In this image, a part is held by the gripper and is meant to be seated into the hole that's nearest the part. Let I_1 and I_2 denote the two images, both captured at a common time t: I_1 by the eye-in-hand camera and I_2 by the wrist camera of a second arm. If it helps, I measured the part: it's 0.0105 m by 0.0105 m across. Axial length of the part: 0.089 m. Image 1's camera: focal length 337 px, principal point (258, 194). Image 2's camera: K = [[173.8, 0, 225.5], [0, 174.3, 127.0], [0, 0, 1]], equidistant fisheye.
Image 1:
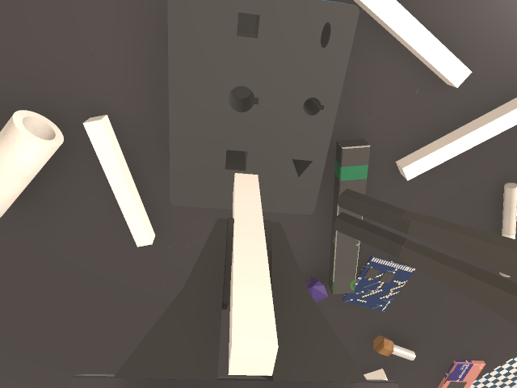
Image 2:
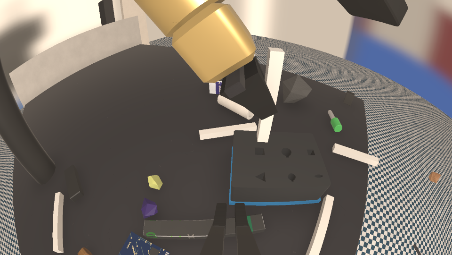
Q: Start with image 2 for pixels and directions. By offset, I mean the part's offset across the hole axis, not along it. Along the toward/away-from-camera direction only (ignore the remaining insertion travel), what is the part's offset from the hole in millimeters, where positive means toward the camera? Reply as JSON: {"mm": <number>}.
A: {"mm": 4.5}

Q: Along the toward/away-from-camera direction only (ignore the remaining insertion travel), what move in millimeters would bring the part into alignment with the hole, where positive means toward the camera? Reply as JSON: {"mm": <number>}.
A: {"mm": -4.5}
